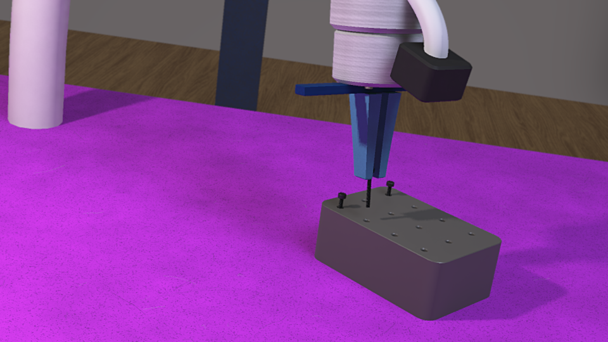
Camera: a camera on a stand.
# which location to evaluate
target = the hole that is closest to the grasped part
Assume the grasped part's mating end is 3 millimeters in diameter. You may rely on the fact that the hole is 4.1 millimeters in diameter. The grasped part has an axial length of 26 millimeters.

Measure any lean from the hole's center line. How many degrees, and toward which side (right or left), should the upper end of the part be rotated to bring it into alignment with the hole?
5° to the right

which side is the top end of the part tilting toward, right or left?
left
